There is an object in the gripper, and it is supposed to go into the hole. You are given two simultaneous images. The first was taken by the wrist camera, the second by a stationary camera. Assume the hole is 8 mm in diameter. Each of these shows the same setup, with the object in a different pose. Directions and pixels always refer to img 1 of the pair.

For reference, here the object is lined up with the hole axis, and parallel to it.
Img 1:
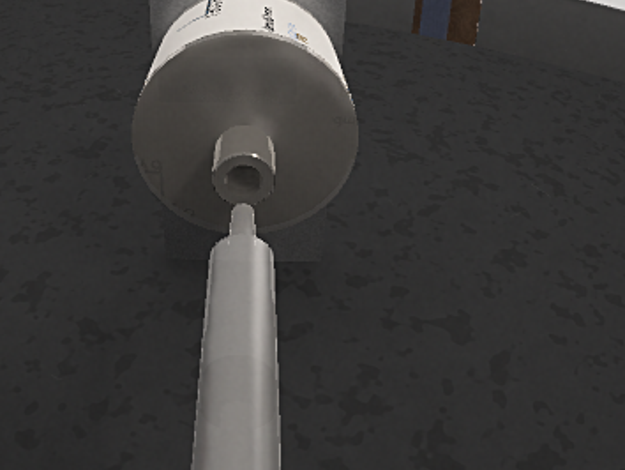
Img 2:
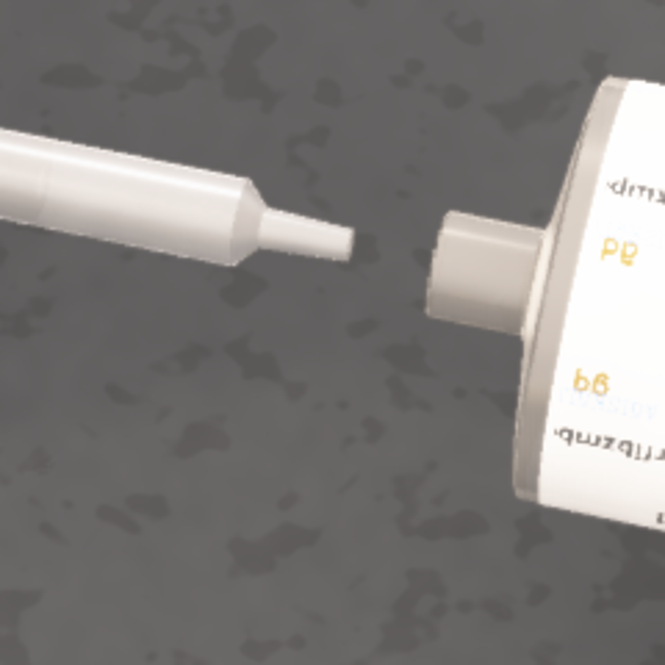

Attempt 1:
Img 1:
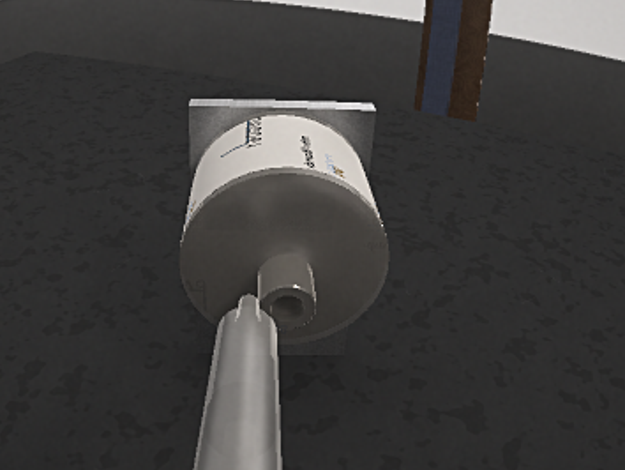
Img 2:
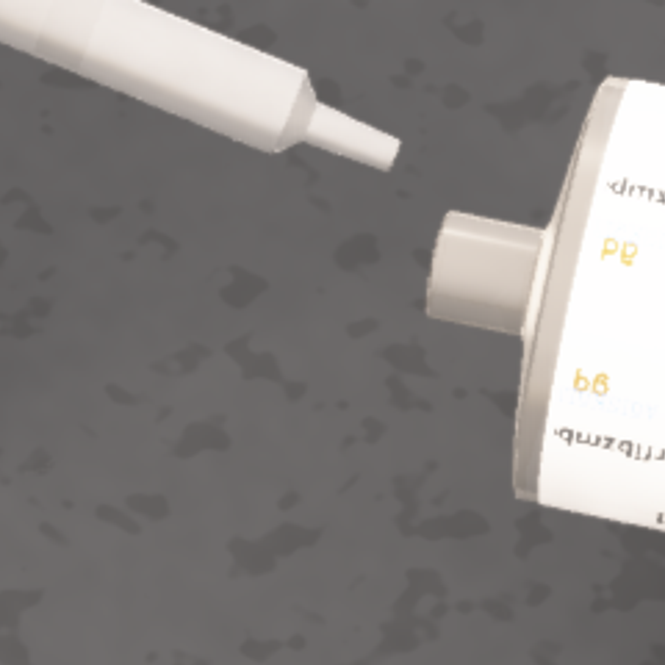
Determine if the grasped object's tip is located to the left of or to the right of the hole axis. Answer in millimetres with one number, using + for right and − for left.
-8.5

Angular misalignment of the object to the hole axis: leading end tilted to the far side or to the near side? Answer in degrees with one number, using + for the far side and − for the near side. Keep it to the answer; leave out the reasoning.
16

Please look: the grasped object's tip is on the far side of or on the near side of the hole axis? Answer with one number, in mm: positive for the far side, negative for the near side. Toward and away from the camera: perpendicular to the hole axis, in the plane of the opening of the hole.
-8.6

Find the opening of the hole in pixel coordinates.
[287, 309]

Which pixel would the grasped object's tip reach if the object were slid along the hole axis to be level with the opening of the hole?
[249, 280]

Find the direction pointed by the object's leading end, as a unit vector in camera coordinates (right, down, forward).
[0.03, -0.20, 0.98]

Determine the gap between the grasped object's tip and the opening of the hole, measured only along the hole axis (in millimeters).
8.3

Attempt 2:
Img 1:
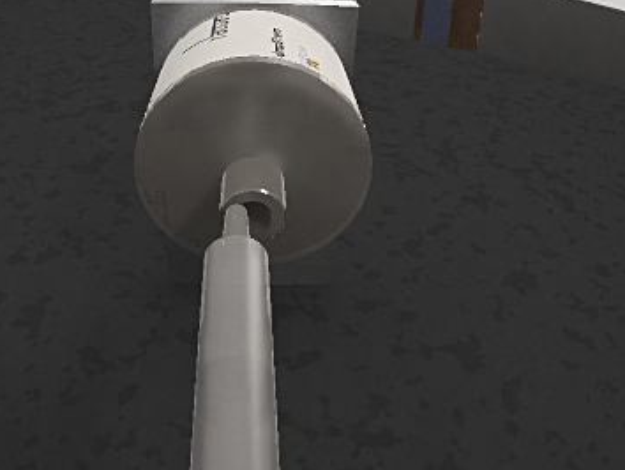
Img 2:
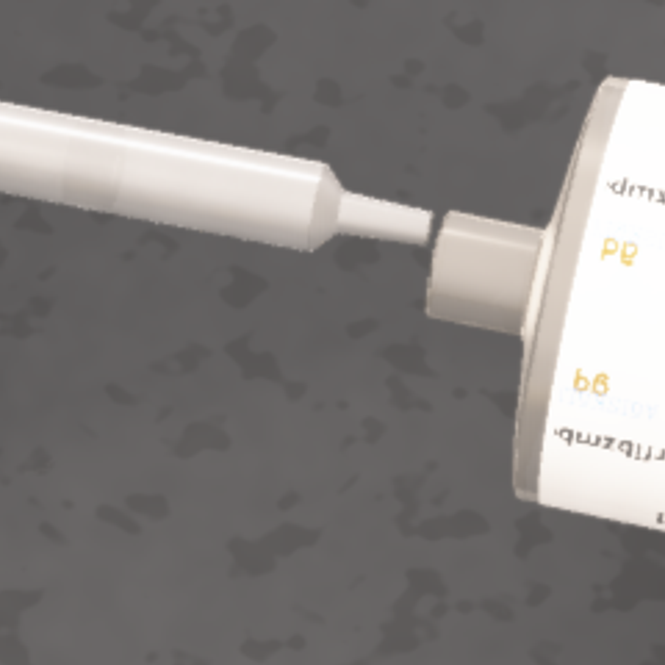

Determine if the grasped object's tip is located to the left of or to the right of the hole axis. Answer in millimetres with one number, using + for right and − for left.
-3.3

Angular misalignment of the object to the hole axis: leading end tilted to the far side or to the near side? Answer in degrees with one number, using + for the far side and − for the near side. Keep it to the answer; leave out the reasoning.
0

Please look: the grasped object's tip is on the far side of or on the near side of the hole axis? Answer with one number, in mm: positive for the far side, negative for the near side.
-2.4

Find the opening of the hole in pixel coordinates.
[252, 217]

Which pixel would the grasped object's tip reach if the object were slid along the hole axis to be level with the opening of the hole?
[236, 207]

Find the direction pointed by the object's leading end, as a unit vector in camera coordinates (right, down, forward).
[-0.01, -0.54, 0.84]

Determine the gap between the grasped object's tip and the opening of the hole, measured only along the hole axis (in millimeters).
1.9

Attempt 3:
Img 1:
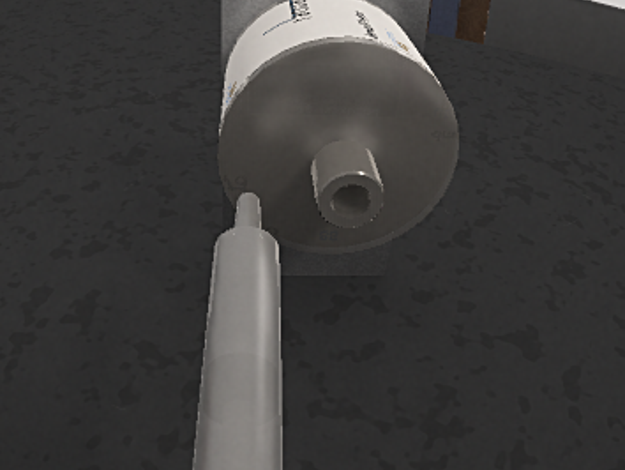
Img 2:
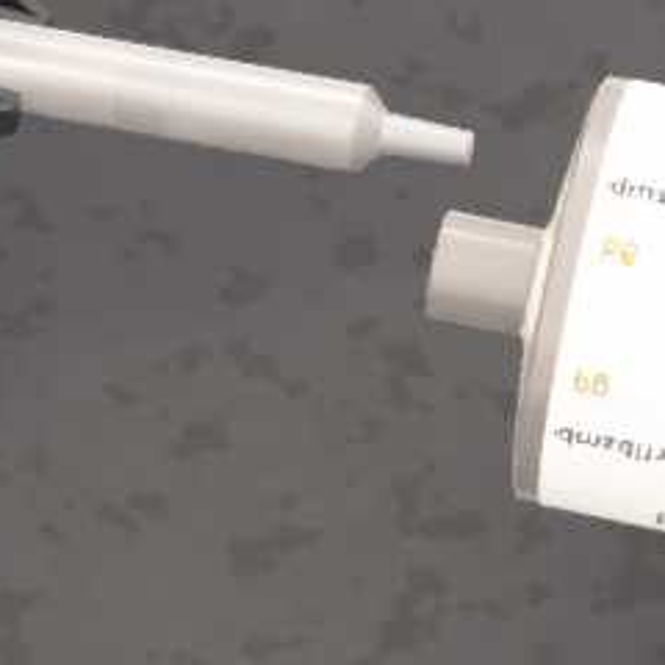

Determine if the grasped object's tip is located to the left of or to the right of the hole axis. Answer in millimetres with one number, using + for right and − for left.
-20.0

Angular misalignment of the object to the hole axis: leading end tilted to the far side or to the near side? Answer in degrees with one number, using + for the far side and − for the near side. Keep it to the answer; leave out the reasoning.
-2

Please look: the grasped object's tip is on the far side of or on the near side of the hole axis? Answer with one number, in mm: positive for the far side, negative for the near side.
-3.0

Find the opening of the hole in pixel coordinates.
[351, 201]

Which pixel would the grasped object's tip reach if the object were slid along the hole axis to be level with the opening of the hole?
[248, 200]

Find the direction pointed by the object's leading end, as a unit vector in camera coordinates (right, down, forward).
[0.03, -0.58, 0.82]

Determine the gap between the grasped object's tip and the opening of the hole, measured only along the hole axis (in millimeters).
0.2

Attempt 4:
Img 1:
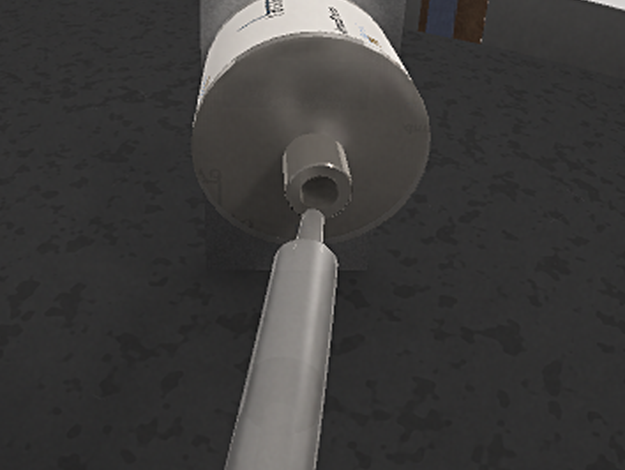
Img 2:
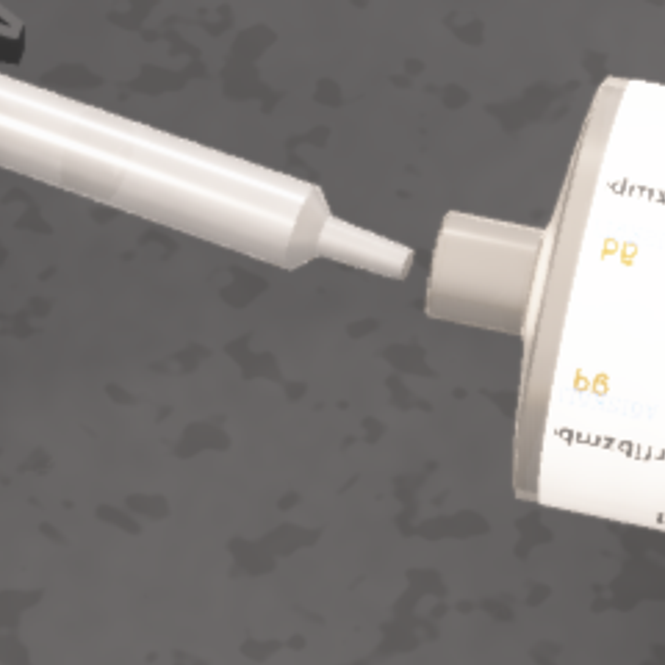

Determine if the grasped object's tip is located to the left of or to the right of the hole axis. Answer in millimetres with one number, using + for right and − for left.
-2.0

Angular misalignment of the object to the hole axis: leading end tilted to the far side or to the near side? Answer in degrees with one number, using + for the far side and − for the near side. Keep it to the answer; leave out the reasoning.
2

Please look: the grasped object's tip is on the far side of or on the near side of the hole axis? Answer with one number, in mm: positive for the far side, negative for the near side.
2.8

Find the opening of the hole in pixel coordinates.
[319, 193]

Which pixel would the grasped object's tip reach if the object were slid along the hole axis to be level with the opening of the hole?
[311, 206]

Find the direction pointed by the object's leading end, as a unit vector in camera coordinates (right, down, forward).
[0.18, -0.52, 0.83]

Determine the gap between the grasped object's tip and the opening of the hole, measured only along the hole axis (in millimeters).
4.1

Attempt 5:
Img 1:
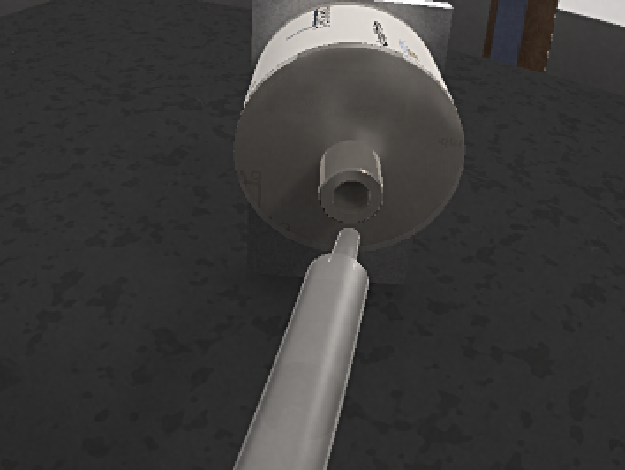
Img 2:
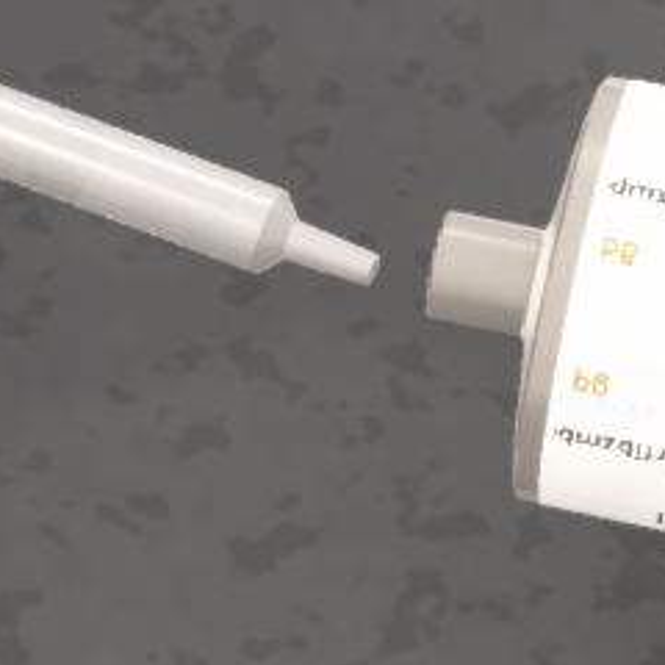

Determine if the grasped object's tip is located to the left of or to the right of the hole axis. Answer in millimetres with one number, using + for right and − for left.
-0.7

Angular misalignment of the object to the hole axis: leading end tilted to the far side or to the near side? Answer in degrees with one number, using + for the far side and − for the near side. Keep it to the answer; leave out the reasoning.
3

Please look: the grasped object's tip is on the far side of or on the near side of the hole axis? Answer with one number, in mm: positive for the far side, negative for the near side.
4.0

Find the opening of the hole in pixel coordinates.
[351, 197]

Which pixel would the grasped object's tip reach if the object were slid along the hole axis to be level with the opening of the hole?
[348, 213]

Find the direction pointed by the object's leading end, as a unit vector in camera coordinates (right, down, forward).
[0.29, -0.46, 0.84]

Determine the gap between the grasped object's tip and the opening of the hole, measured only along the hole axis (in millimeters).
8.2
